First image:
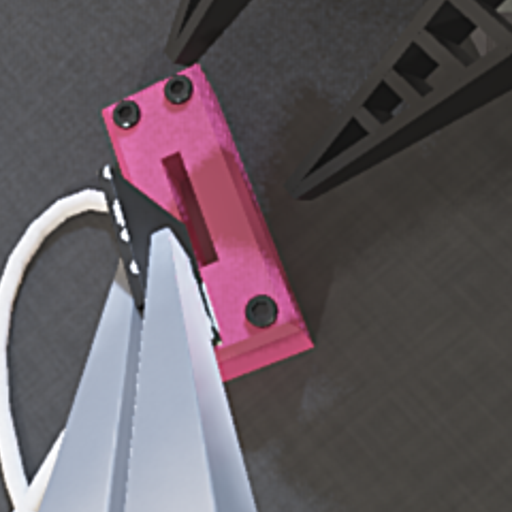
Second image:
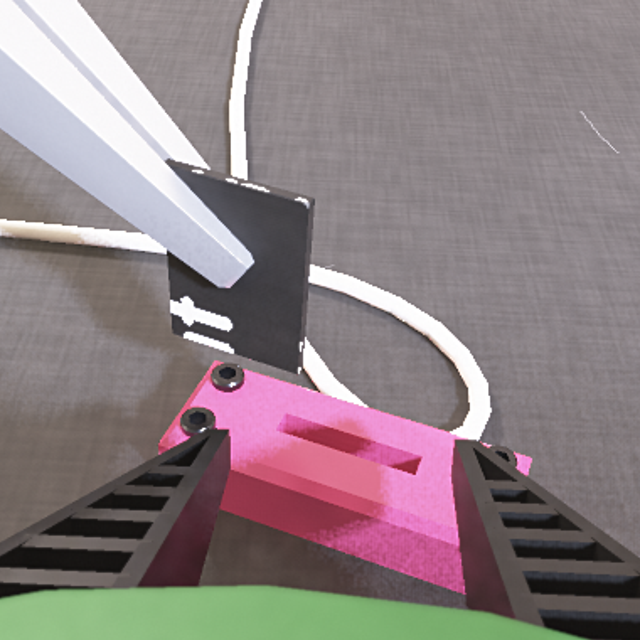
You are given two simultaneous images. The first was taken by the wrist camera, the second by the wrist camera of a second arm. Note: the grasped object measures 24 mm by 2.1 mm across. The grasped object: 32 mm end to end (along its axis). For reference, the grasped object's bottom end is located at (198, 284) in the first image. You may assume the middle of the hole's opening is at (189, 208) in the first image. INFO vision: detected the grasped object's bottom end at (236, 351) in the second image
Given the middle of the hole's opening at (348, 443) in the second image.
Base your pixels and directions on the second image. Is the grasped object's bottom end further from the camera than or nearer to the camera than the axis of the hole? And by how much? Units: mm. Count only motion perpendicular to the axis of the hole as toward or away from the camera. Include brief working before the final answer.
The second image: bottom at (236, 351), hole at (348, 443)
The first image: bottom at (198, 284), hole at (189, 208)
Let g be the gap along the axis, d the offset away from the second image's camera, and s the offset to the right in the second image
s ≈ -19.8 mm
In the second image it looks 13.9 mm out along the axis: 0.63 g + 0.77 d + 0.08 s = 13.9
In the first image it looks -7.2 mm across the axis (right is positive): -1.0 d - 0.09 s = -7.2
Solving: g = 13.6 mm, d = 9.0 mm
Final answer: further, 9.0 mm

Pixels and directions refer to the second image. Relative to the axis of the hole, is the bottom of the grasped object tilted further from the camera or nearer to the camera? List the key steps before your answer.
If it were straight, the grasped object would be seen about 46° from end-on
It's seen about 51° from end-on
Its upper end leans 51 - 46 = 5° further from the camera, so its bottom points nearer to the camera
Final answer: nearer

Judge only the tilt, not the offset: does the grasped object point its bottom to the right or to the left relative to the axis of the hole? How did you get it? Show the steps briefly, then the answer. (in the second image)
Bottom at (236, 351)
30 mm back along its center line: (236, 192)
If it were straight, that would be at (228, 202)
The difference has a component of 7.2 px to the right
At about 6.89 px/mm, that's 7.2 / 6.89 = 1.0 mm
Its upper end leans asin(1.0 / 30) = 2° that way, so its bottom points to the left
Final answer: left
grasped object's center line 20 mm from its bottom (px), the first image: (153, 255)
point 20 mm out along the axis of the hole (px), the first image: (157, 169)
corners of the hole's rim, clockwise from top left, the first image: (160, 159), (179, 150), (219, 260), (198, 269)
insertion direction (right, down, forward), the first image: [0.37, 0.27, 0.89]
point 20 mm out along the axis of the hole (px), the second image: (356, 364)
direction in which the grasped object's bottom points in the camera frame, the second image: [-0.08, 0.74, 0.67]
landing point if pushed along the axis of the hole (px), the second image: (240, 404)
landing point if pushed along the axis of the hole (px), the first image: (218, 305)
